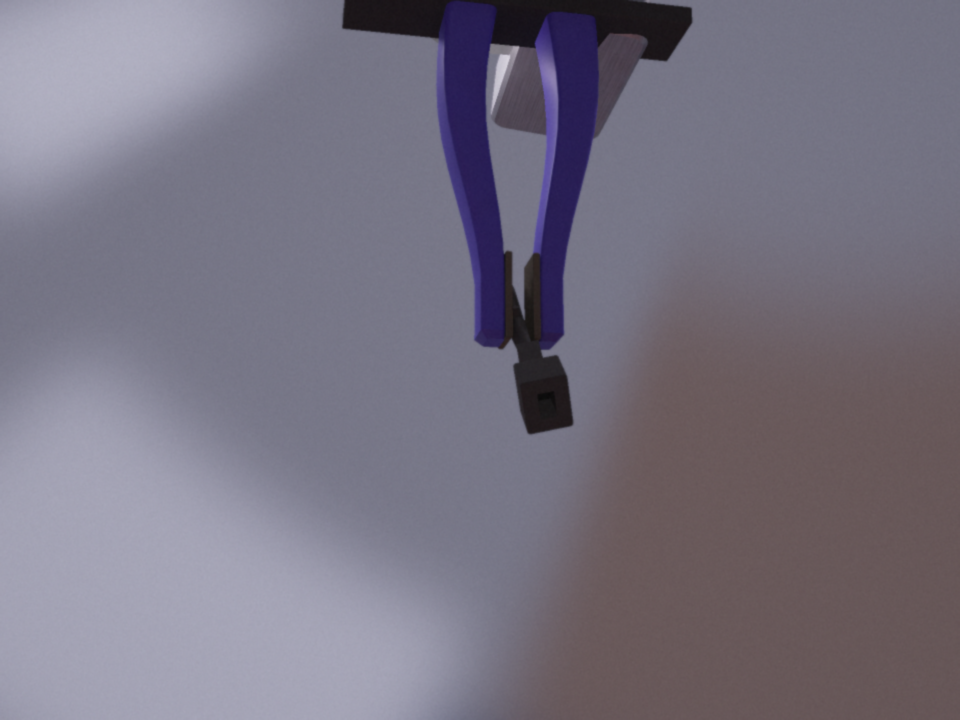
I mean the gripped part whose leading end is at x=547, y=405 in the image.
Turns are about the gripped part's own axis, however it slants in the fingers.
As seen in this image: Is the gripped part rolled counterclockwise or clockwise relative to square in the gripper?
Counterclockwise
